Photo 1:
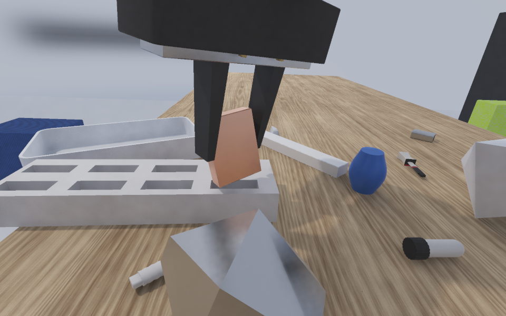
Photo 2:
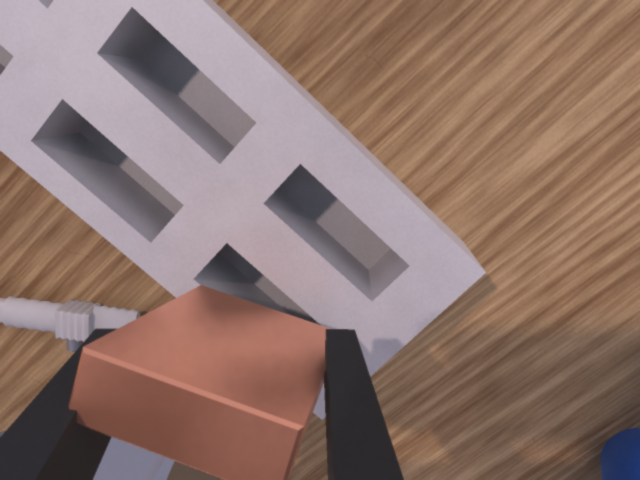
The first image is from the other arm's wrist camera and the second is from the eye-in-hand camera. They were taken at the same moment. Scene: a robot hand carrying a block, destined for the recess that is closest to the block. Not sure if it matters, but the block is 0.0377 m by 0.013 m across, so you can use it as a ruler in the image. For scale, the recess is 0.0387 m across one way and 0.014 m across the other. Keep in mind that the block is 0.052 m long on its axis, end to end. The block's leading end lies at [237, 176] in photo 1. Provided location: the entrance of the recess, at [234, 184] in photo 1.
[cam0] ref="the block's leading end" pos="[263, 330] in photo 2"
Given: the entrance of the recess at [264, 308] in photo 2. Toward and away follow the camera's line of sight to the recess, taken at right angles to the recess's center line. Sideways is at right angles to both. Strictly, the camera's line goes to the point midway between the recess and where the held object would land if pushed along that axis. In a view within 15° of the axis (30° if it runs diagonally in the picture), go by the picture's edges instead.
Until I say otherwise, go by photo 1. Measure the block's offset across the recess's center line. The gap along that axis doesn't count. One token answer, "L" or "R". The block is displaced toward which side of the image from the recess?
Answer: R
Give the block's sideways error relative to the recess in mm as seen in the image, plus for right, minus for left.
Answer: +2.5 mm
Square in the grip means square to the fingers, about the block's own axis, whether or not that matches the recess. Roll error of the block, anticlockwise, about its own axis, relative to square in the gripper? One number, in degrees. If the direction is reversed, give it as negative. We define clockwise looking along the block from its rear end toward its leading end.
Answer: -16.0
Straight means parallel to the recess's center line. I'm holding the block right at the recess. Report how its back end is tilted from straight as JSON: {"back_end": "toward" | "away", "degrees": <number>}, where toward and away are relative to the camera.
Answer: {"back_end": "away", "degrees": 3.6}
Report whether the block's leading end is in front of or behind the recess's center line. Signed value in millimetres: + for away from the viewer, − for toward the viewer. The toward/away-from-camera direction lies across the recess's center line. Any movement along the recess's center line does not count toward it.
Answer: -1.5
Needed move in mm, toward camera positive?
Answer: -1.5 mm
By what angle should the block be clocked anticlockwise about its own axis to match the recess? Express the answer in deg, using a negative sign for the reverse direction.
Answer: -27.2
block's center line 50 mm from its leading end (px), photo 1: [225, 115]
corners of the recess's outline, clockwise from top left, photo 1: [211, 180], [257, 179], [258, 188], [209, 188]
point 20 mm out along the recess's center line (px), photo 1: [234, 162]
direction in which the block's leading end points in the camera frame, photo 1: [0.16, 0.92, 0.37]
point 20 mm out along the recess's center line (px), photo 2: [251, 343]
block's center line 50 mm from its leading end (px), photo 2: [184, 418]
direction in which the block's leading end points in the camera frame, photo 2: [0.14, -0.09, 0.99]
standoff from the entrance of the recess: 7.7 mm
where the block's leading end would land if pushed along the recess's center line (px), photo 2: [267, 318]
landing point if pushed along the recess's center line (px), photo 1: [237, 185]
